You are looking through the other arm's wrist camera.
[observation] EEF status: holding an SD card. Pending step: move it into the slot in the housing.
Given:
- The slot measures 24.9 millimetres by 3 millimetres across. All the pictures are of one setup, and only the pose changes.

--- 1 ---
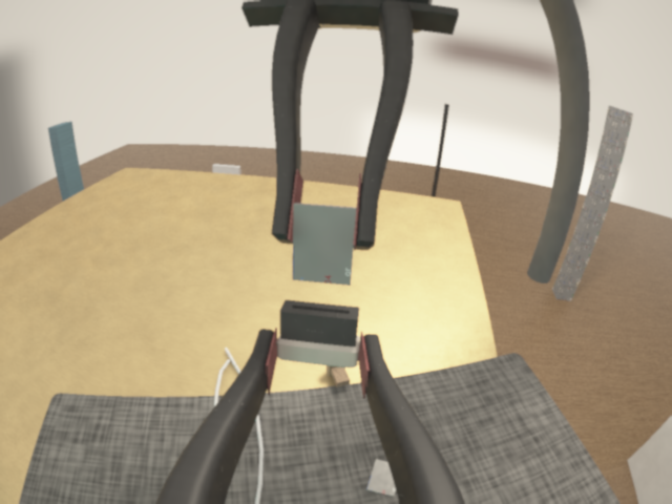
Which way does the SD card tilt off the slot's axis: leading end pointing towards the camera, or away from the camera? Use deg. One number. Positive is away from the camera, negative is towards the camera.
0
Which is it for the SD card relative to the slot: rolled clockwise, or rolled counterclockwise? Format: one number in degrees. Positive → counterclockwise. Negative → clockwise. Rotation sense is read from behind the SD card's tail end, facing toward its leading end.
0
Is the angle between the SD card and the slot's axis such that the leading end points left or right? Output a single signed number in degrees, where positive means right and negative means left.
0
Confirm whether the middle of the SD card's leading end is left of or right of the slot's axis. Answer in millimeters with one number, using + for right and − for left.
0.0
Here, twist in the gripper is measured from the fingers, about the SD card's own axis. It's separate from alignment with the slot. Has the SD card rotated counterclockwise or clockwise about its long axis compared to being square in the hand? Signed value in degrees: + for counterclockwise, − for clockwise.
0
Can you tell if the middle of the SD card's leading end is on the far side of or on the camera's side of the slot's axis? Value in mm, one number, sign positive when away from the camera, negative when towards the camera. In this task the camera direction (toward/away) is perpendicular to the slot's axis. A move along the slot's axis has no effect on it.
0.0

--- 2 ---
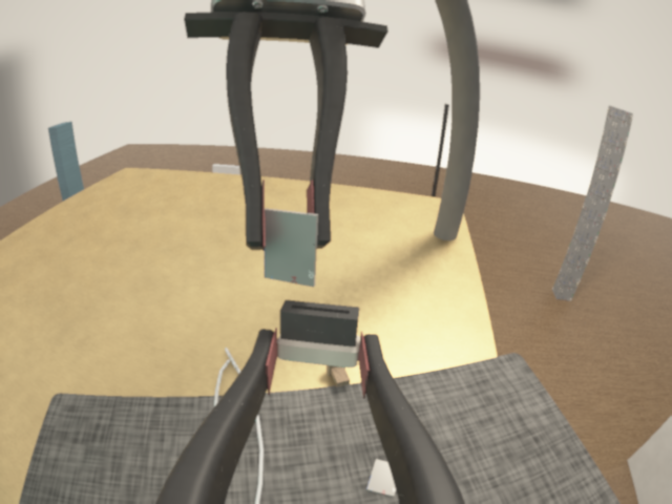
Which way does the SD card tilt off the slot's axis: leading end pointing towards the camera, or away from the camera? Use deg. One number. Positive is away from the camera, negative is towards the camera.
0
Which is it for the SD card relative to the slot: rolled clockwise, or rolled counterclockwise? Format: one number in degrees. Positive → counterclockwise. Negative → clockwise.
-11
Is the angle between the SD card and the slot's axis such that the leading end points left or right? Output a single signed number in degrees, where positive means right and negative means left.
0
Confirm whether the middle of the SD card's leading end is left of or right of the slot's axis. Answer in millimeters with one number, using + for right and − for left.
-13.8
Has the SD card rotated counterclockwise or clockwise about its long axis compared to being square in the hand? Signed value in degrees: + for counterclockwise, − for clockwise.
-30
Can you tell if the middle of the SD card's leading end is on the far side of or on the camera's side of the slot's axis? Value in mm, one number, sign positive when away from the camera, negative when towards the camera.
+11.8

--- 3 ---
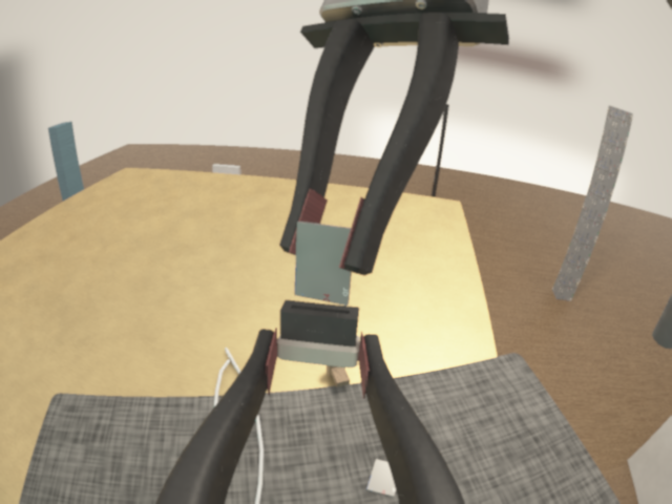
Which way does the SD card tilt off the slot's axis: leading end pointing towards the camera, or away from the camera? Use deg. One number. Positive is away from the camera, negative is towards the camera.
-5
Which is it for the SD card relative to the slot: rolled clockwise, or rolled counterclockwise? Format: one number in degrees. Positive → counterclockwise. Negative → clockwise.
-14
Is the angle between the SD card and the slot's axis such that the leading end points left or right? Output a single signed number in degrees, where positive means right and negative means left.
-1
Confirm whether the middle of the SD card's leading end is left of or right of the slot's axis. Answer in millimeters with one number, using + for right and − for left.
+0.2
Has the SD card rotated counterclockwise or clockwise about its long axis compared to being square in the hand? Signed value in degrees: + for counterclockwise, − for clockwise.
+14
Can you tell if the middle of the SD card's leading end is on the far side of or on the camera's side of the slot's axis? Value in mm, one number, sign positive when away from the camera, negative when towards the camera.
+0.4
